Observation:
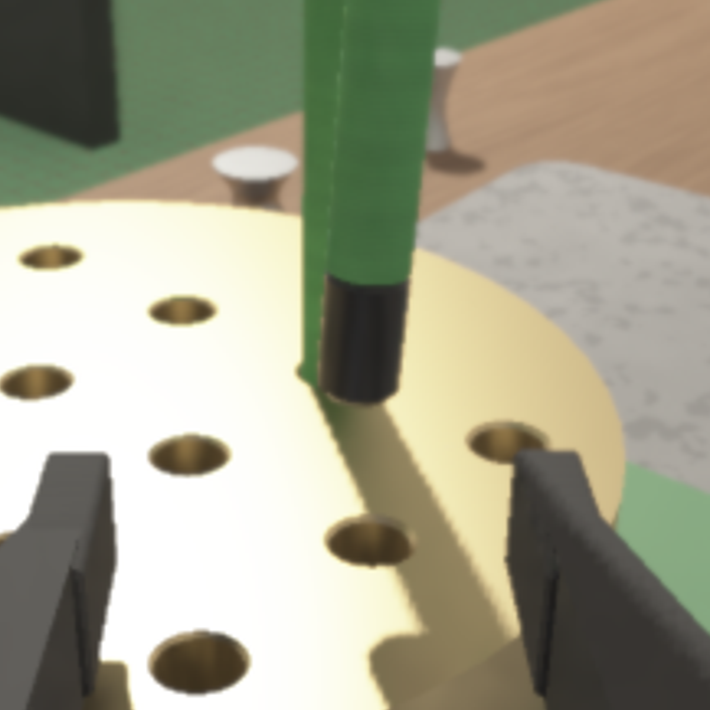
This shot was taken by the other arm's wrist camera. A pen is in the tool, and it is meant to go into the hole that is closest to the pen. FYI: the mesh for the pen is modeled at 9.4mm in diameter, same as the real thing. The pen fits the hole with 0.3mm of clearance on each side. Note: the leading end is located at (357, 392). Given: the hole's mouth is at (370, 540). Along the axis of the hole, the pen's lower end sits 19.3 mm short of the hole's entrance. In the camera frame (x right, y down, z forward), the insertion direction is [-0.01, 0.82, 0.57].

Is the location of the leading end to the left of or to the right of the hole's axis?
left
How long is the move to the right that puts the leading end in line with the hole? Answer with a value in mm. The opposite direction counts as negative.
+2.1
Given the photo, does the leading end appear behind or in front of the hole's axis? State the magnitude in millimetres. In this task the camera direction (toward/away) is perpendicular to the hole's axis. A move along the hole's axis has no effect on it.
behind, 1.5 mm
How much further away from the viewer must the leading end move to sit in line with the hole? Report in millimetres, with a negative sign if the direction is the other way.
-1.5
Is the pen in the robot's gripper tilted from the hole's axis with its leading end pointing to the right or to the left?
left
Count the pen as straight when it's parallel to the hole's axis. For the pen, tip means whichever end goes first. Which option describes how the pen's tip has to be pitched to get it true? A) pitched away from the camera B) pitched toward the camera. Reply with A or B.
A
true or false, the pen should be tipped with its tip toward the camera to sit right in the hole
false
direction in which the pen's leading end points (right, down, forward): [-0.06, 0.85, 0.53]
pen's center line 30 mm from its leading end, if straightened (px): (366, 132)
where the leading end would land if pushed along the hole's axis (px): (353, 532)
